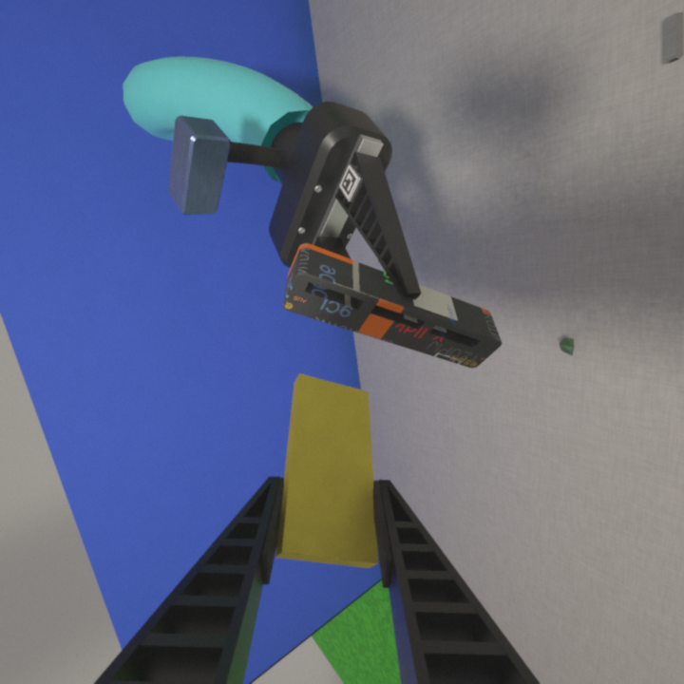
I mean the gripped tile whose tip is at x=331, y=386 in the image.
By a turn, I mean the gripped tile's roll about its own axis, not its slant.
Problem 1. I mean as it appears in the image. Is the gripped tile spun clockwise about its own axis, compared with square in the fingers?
Yes
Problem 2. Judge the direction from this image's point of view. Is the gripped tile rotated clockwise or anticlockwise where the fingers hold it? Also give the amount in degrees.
Clockwise, 21°
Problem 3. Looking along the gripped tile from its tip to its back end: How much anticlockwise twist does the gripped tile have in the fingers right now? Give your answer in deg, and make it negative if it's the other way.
+21
